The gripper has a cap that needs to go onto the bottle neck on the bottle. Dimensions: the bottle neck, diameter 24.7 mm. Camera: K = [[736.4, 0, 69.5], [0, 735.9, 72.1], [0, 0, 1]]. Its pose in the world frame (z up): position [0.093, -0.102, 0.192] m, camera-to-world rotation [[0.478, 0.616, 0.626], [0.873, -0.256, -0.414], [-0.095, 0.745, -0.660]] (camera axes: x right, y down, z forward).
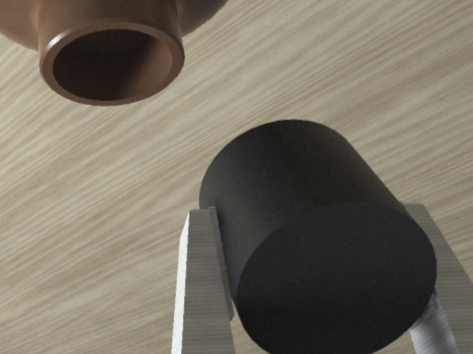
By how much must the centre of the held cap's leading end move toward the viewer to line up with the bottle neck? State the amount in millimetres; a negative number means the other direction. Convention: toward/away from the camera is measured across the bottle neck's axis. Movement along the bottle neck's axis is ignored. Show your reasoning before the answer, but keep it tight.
Leading end at (280, 192), bottle neck at (112, 67)
Gap along the axis ≈ 14.1 mm
Pushed straight on, it lands at (265, 126)
Its miss has a component of 83.0 px away from the viewer
Scale that way ≈ 3.03 px/mm
Offset = 83.0 / 3.03 = 27.4 mm
So: 27.4
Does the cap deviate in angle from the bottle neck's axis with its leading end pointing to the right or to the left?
left
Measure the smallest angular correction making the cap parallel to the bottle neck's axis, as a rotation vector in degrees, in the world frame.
[15, 26, -4]
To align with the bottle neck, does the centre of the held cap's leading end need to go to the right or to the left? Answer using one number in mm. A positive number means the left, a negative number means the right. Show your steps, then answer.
Leading end at (280, 192), bottle neck at (112, 67)
Gap along the axis ≈ 14.1 mm
Pushed straight on, it lands at (265, 126)
Its miss has a component of 140.0 px to the right
Scale that way ≈ 5.59 px/mm
Offset = 140.0 / 5.59 = 25.0 mm
So: 25.0
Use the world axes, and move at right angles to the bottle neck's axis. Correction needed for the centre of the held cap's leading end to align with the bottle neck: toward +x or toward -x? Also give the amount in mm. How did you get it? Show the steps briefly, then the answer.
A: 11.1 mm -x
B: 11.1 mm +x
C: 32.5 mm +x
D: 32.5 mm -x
Move to the right ≈ -25.0 mm, along [0.26, 0.96, -0.11]
Move away from the viewer ≈ -27.4 mm, along [0.95, -0.28, -0.12]
x: -25.0 × 0.26 + -27.4 × 0.95 = -32.5 mm
So: D
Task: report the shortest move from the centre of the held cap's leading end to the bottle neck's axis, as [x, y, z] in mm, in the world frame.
[-32.7, -16.4, 6.1]
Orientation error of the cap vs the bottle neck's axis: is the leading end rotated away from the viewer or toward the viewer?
away
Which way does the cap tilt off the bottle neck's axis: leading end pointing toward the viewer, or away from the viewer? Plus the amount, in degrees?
away, 30°
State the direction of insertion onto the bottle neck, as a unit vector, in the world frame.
[-0.15, -0.08, -0.99]
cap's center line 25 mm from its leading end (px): (333, 282)
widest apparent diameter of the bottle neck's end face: 140 px
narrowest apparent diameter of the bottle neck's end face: 83 px
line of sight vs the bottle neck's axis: 54°
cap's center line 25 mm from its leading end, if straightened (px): (313, 331)
